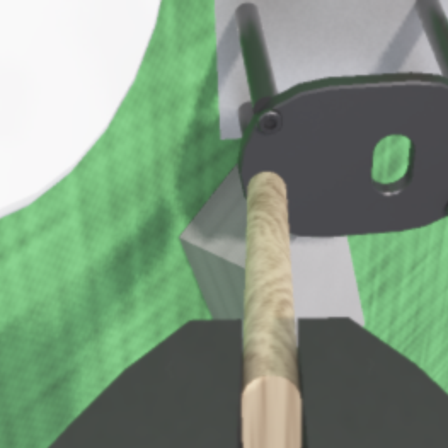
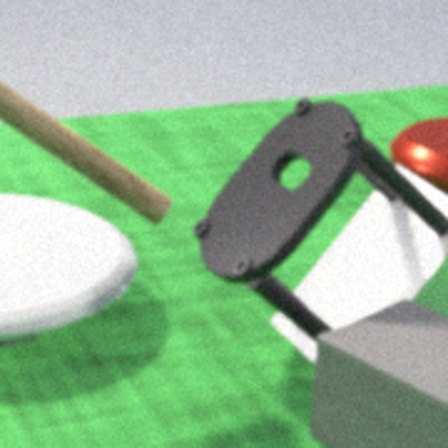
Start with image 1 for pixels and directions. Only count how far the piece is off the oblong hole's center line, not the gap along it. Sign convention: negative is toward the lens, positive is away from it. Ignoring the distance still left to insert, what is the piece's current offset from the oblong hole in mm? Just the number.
-11
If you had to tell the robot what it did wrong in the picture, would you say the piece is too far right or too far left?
I'd say it's too far left.
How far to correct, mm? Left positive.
-23 mm
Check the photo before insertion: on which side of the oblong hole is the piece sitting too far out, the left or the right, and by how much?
The left, 23 mm
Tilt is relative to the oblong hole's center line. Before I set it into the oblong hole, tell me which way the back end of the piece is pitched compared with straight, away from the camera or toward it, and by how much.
Toward the camera by 20°
